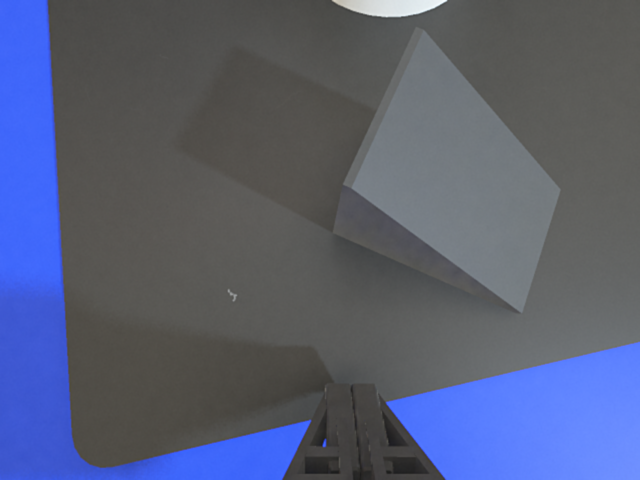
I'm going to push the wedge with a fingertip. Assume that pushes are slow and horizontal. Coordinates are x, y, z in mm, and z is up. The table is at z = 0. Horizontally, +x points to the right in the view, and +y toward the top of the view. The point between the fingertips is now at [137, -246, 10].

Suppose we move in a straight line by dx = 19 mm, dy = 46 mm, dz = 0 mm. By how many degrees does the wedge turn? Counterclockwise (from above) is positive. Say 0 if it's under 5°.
0
